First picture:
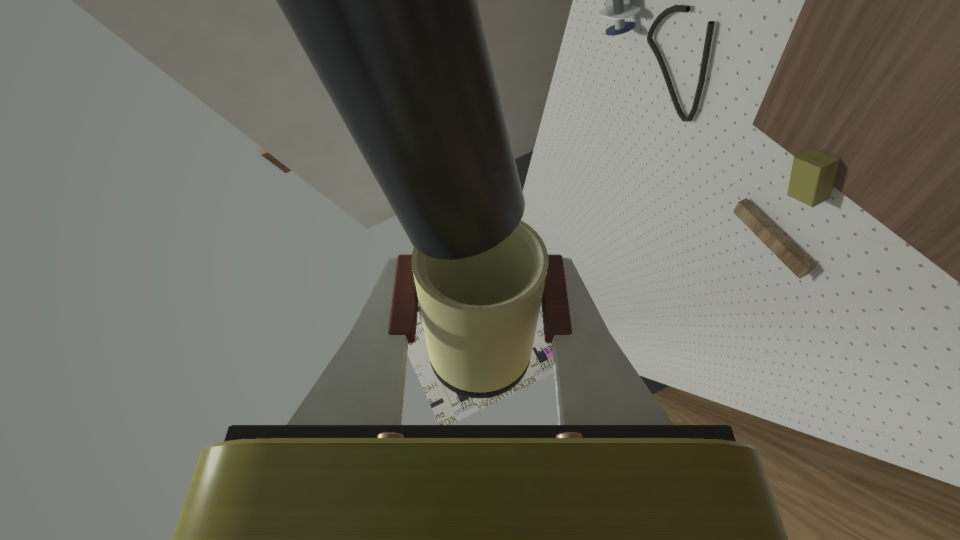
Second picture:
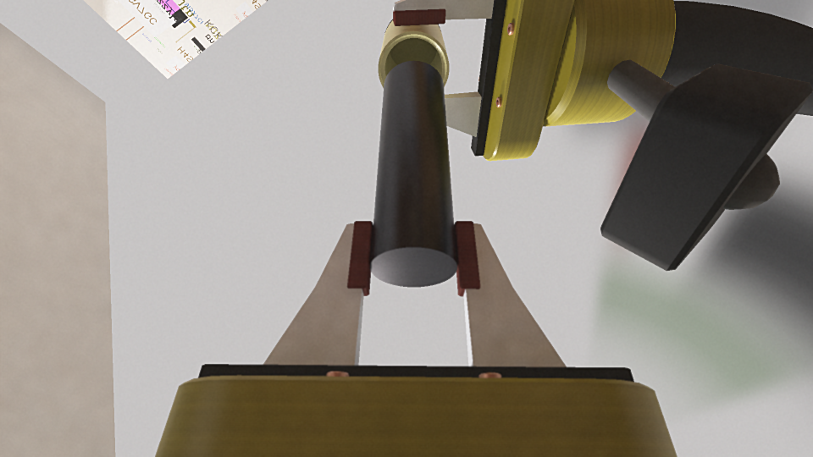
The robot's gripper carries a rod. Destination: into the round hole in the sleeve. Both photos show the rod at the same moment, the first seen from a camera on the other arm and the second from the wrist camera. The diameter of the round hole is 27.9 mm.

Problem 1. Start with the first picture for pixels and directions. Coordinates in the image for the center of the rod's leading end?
[464, 213]
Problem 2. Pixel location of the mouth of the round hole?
[479, 255]
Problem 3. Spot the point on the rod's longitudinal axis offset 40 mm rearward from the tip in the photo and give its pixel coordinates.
[392, 27]
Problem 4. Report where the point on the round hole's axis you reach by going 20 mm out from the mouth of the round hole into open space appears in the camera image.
[479, 193]
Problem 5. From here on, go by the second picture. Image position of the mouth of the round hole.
[413, 70]
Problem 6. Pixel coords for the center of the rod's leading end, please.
[413, 88]
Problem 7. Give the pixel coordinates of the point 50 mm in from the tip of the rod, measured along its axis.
[413, 169]
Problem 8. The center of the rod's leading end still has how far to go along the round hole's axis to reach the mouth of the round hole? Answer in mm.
14.3 mm
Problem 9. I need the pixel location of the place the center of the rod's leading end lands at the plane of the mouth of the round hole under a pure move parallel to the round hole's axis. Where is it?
[413, 78]
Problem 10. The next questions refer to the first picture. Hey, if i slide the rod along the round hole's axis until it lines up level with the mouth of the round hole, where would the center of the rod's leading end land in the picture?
[466, 255]
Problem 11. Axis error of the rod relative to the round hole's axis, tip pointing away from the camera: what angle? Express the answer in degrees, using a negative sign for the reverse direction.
-1
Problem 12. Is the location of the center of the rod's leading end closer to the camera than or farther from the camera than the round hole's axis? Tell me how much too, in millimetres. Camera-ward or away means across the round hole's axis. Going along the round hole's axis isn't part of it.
Farther, 0.1 mm
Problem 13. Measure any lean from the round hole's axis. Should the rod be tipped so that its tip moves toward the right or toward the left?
Its tip should move toward the left.
